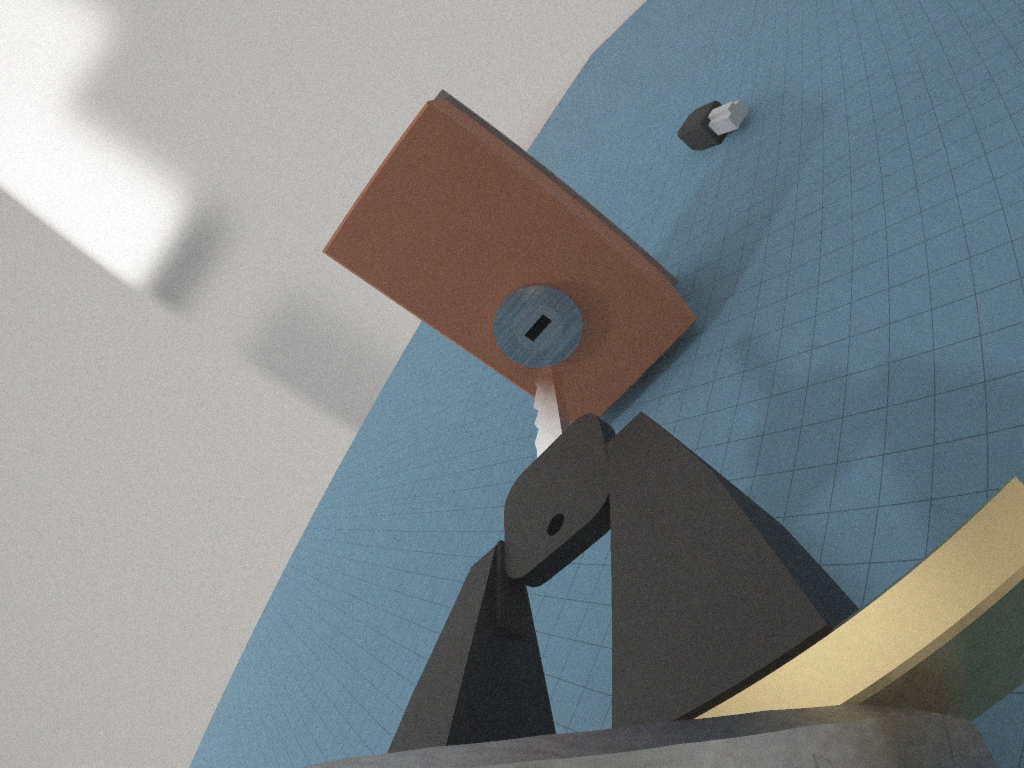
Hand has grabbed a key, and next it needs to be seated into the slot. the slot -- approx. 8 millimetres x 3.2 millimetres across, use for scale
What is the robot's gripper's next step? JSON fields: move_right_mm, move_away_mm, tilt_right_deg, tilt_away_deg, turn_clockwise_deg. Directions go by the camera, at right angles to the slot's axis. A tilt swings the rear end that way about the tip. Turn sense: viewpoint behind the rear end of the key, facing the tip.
{"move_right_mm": 0.1, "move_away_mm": 0.0, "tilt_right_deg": 0, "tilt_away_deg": 0, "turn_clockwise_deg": 0}

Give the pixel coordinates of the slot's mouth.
(538, 328)

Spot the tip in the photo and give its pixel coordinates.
(543, 373)

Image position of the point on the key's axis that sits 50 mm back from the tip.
(563, 522)

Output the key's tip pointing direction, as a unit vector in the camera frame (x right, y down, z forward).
[-0.01, -0.49, 0.87]

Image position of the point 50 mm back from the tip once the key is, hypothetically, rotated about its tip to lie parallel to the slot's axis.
(562, 522)

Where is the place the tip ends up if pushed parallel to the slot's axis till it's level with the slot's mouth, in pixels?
(537, 328)

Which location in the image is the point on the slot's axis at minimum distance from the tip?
(544, 373)

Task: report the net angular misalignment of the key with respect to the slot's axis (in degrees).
0.3°
